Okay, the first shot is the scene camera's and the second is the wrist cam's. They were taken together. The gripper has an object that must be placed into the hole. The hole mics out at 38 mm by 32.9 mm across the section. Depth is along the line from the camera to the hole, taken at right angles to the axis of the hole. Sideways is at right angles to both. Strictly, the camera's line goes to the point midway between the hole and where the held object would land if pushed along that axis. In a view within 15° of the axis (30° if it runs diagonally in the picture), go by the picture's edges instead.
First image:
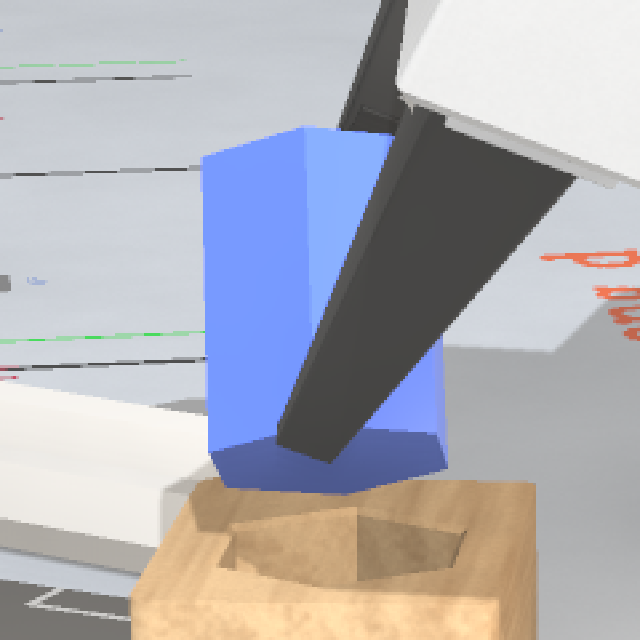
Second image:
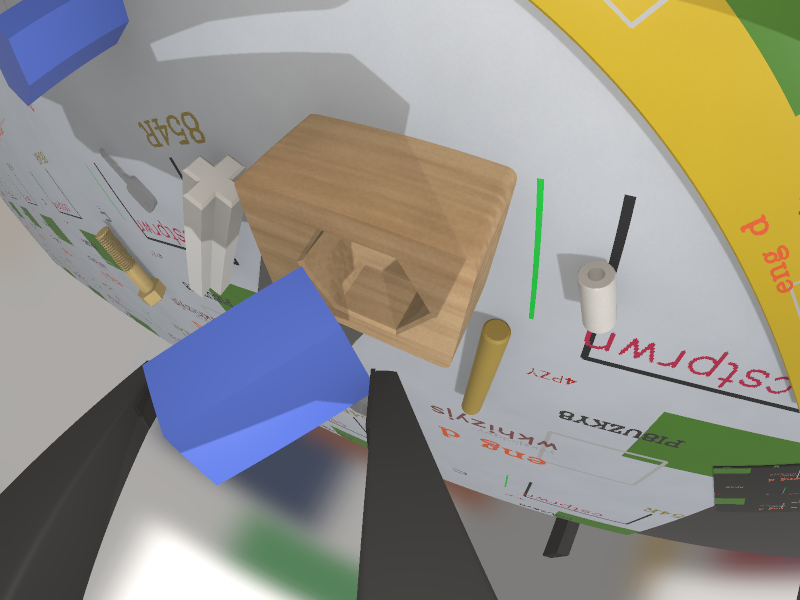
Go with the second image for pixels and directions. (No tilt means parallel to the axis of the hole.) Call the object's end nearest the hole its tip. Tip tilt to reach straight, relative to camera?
18° away from the camera.
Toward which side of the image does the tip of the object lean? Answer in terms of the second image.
Right
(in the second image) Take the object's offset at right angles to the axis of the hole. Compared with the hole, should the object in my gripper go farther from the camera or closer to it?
It should go closer to the camera.
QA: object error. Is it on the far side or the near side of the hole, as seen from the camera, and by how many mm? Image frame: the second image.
Far side, 1 mm
